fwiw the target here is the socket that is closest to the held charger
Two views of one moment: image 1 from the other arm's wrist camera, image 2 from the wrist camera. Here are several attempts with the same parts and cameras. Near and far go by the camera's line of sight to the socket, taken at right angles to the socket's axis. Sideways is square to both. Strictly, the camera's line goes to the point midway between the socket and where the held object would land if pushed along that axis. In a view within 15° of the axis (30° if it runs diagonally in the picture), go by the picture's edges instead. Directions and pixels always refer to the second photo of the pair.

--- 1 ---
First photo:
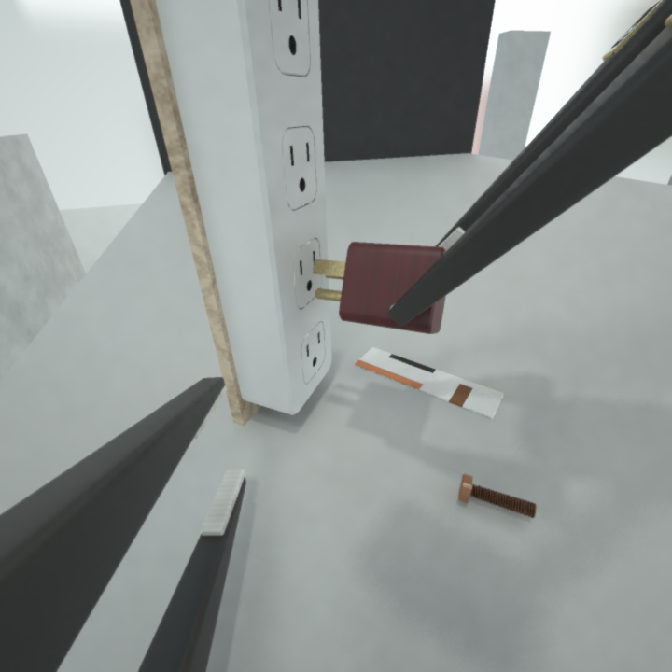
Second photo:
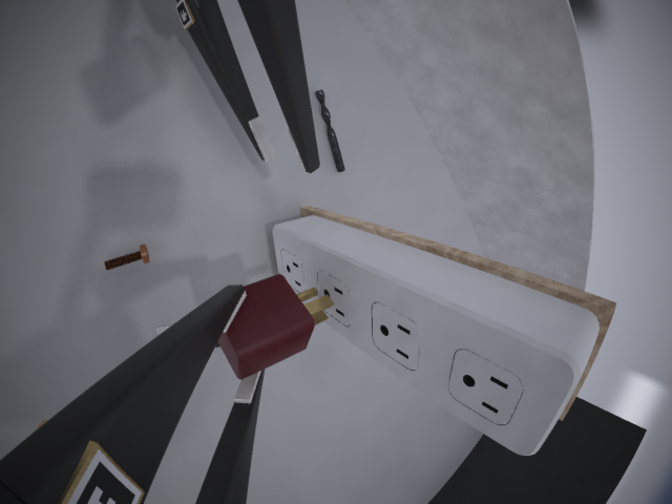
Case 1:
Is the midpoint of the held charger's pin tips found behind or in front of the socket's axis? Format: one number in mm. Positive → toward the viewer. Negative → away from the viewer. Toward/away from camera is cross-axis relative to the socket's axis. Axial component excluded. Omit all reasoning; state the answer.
-1.9
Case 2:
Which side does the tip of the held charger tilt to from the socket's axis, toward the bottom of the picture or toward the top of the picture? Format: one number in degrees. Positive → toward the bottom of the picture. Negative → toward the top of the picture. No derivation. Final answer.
-0.9
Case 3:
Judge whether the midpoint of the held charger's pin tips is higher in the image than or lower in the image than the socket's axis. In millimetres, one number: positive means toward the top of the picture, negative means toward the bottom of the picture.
1.5
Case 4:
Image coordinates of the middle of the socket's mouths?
(333, 298)
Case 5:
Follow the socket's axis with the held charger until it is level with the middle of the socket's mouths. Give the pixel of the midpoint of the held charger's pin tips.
(330, 296)
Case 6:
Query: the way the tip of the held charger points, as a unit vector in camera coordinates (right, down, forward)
[0.78, -0.27, 0.57]

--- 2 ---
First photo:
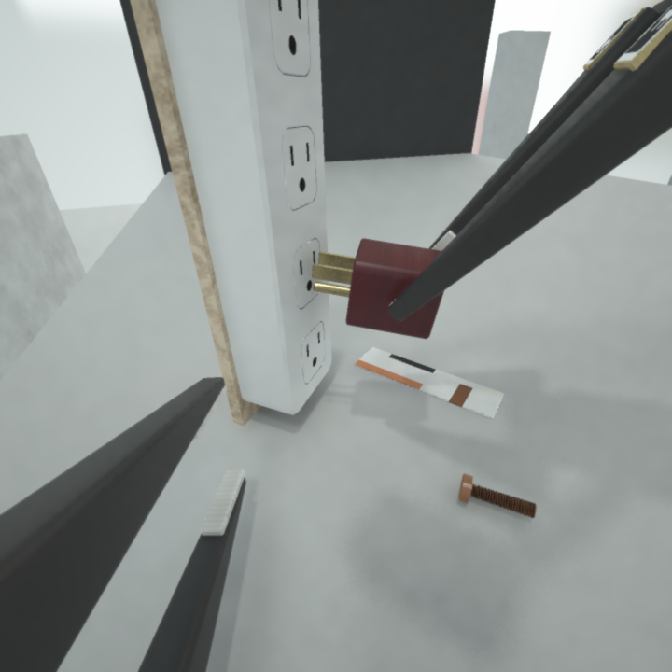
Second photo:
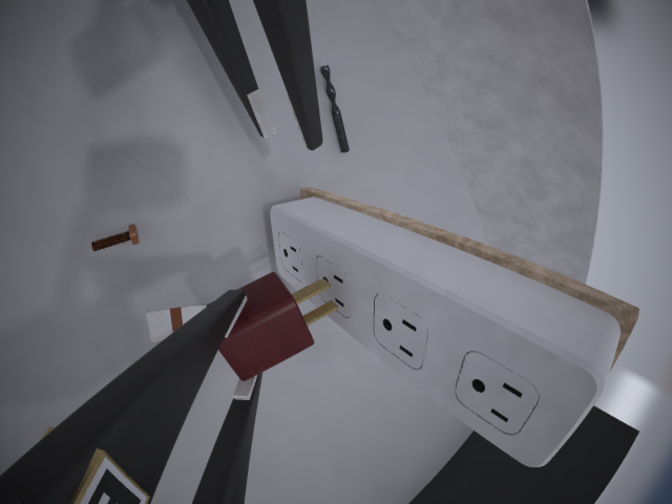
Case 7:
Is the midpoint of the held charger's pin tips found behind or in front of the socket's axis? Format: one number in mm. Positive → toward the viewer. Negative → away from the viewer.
0.0
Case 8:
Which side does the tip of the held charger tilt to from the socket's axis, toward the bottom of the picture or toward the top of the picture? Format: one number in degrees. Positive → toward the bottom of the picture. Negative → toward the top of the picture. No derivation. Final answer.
-6.6
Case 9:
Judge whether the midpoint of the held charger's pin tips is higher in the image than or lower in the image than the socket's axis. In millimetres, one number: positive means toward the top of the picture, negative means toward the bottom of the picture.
0.0
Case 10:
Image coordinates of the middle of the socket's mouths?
(332, 286)
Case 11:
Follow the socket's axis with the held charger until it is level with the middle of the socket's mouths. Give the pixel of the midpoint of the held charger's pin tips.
(332, 286)
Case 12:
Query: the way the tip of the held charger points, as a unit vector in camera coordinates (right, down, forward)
[0.85, -0.43, 0.29]

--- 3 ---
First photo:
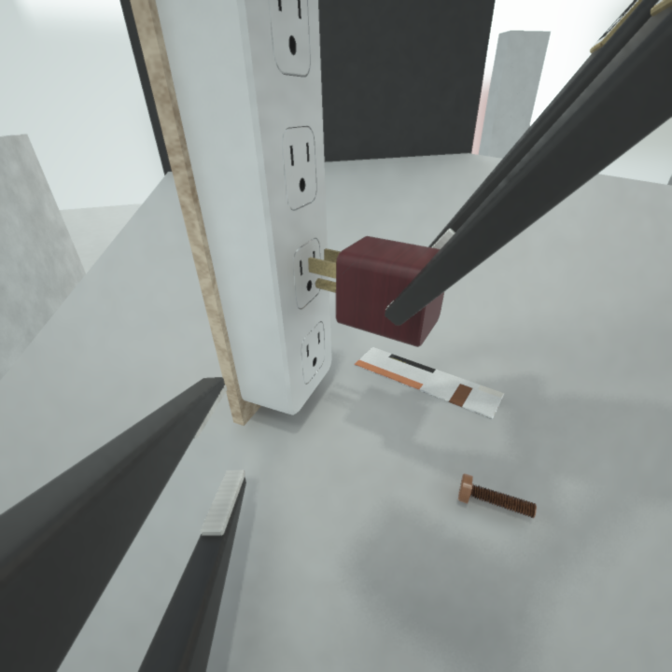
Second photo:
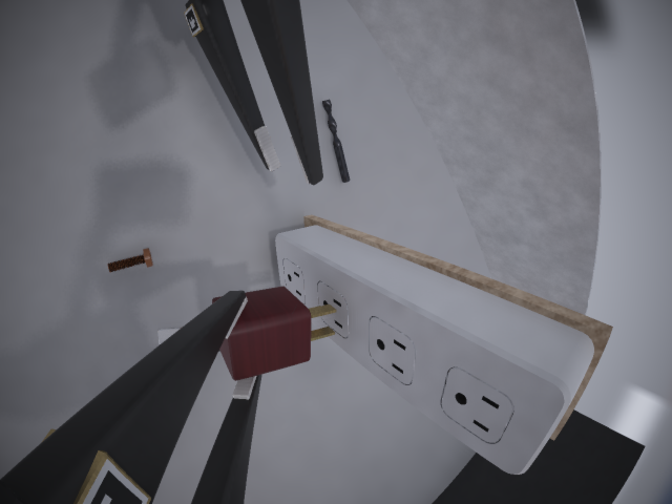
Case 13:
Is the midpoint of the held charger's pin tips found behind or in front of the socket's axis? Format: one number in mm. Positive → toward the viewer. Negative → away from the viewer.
0.9
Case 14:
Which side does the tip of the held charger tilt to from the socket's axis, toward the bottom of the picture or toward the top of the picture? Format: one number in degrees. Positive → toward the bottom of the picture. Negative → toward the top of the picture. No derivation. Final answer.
6.6
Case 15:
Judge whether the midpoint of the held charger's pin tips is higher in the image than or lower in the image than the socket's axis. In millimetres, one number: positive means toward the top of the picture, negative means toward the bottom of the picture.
-1.6
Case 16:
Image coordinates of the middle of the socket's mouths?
(332, 309)
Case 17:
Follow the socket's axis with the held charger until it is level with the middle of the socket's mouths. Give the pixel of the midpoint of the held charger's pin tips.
(334, 312)
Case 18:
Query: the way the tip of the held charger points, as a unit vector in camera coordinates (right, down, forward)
[0.85, -0.11, 0.52]
